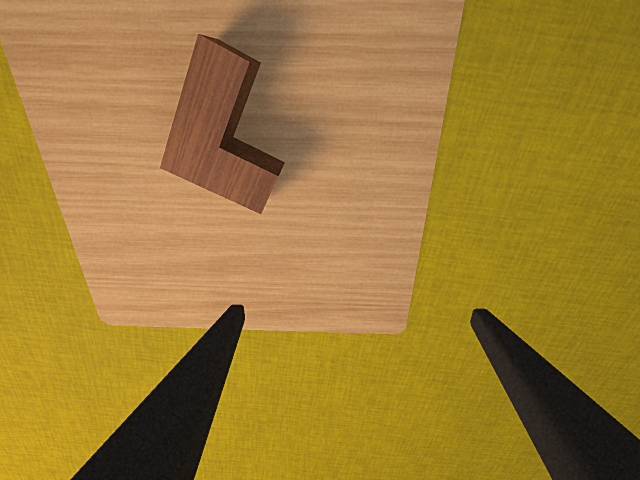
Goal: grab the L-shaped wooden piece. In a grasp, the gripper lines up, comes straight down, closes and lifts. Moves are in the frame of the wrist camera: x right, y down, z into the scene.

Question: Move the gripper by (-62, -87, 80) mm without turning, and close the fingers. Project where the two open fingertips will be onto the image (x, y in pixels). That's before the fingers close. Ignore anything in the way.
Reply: (171, 139) and (307, 140)

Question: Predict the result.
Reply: It's held firmly, and lifts cleanly.

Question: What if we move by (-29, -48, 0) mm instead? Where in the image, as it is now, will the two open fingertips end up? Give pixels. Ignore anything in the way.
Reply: (165, 180) and (391, 182)

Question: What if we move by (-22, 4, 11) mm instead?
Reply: (195, 316) and (402, 319)

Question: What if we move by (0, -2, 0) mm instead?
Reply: (244, 307) and (471, 311)

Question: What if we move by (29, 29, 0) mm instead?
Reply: (325, 392) and (553, 397)

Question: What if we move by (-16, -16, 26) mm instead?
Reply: (221, 262) and (407, 265)

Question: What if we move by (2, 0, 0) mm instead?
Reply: (249, 312) and (476, 316)

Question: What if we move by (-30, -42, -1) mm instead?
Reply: (160, 196) and (388, 199)

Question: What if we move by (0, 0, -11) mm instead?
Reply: (237, 318) and (486, 322)
